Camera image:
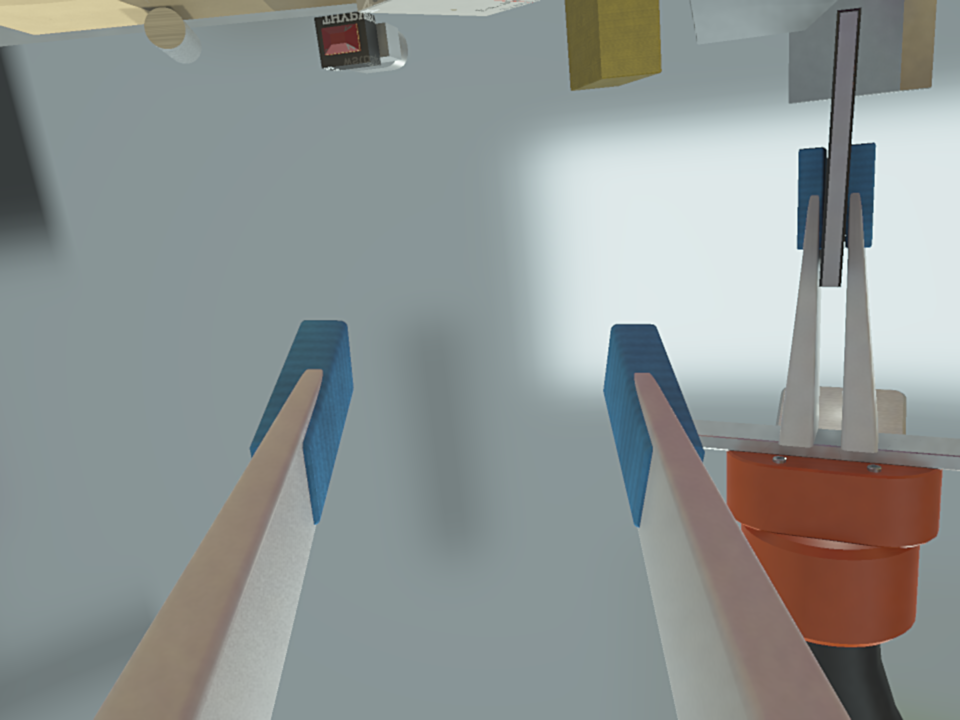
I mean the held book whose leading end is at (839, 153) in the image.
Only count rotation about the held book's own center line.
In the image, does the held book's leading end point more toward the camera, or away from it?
Toward

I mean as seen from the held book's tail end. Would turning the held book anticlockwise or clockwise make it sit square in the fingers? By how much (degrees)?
Clockwise, 2°

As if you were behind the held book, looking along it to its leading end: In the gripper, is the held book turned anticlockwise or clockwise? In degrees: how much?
Anticlockwise, 2°

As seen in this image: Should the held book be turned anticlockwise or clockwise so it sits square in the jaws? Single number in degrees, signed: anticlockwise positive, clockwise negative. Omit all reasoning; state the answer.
2
